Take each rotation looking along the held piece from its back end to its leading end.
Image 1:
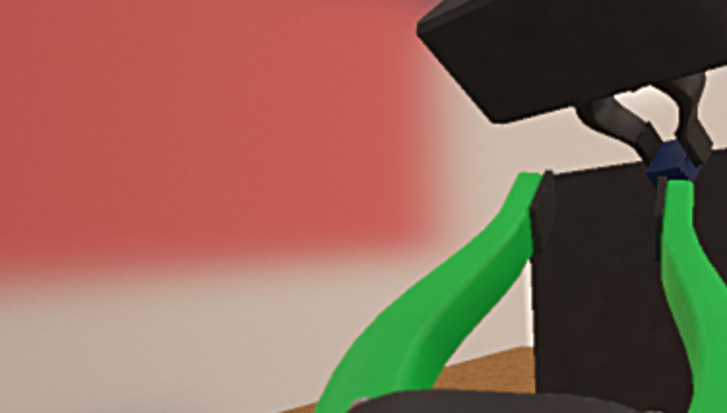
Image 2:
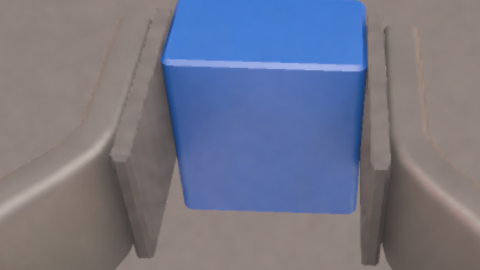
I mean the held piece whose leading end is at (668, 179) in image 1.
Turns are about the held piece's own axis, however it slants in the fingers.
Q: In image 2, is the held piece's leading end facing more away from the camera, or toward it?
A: Away
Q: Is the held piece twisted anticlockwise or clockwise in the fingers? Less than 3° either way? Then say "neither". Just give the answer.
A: neither
